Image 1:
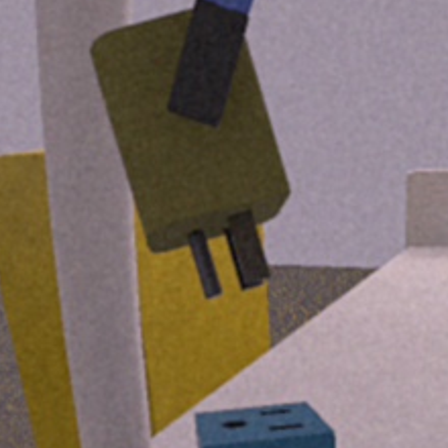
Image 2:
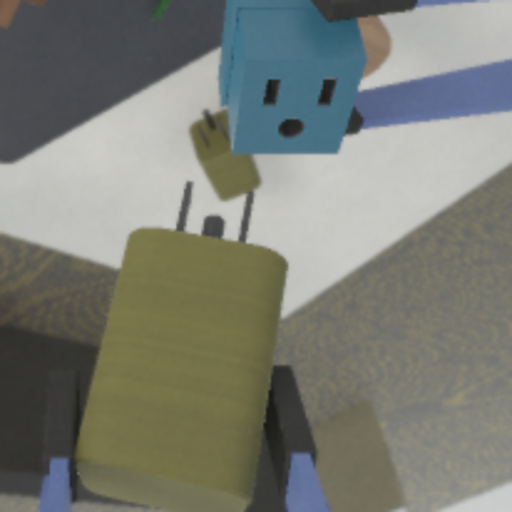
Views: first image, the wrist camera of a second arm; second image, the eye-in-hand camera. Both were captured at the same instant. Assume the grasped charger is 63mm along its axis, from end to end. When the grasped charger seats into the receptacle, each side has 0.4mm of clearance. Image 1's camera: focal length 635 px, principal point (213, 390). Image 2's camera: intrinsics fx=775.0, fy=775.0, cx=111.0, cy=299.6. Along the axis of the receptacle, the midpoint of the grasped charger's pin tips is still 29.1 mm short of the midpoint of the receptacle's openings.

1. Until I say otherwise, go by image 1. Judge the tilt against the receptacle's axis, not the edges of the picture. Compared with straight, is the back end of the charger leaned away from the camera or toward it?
Away from the camera
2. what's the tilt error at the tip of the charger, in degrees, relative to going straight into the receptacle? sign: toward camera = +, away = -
+11°
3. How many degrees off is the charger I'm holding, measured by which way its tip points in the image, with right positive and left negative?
13°
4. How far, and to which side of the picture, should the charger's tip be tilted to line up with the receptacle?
13° to the left
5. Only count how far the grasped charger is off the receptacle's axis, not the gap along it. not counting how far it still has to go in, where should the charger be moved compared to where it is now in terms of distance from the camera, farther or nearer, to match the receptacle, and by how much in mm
nearer, 19.8 mm
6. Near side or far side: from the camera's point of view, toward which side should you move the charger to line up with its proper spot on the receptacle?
Near side
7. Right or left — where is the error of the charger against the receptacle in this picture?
Left
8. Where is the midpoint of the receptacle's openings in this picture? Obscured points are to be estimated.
(259, 421)
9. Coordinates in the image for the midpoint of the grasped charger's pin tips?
(236, 290)
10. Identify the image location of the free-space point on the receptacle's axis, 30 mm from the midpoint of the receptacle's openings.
(250, 293)
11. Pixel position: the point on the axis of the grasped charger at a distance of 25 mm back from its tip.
(207, 195)
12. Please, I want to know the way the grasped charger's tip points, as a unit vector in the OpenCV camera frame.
[0.29, 0.96, 0.04]
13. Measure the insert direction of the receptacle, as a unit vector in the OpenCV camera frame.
[0.08, 0.97, 0.24]
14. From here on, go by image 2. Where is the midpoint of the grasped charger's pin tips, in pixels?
(217, 205)
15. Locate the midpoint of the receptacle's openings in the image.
(295, 109)
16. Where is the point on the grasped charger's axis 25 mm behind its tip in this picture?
(196, 310)
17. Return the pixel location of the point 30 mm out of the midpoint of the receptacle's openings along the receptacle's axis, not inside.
(312, 206)
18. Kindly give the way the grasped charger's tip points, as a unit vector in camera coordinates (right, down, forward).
[0.22, -0.90, 0.37]
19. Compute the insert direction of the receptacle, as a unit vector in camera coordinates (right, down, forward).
[0.01, -0.83, 0.56]
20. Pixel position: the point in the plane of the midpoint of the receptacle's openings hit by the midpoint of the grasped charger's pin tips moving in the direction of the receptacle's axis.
(209, 112)
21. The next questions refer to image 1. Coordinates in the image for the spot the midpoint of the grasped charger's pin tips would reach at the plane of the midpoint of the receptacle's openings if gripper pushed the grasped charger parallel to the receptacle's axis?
(244, 400)
